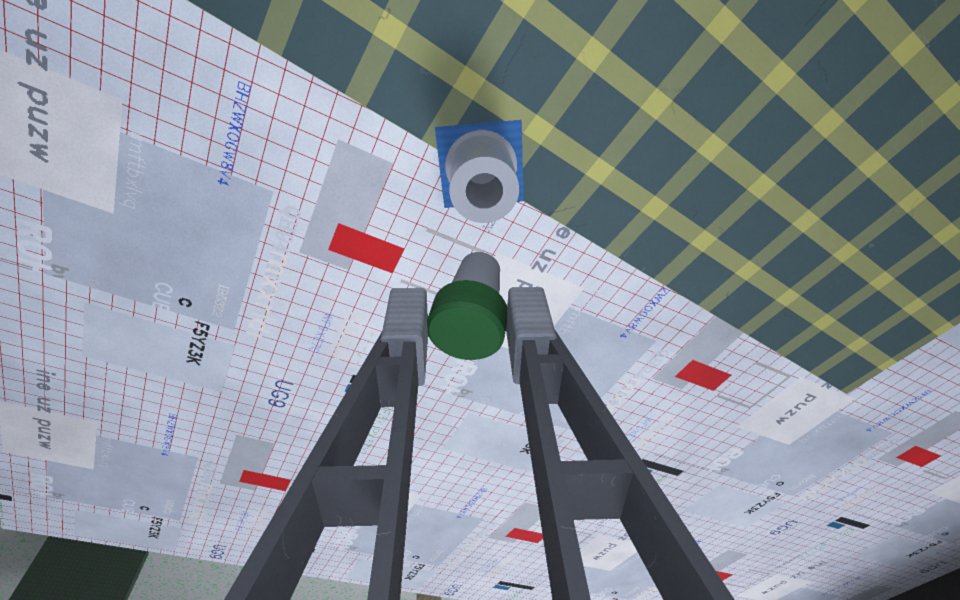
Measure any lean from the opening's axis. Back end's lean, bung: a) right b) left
b
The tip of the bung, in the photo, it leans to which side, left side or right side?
right
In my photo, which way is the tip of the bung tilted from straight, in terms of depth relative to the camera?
Toward the camera
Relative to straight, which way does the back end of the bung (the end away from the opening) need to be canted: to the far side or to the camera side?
Camera side
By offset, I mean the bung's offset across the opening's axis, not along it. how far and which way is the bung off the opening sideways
3.9 mm left
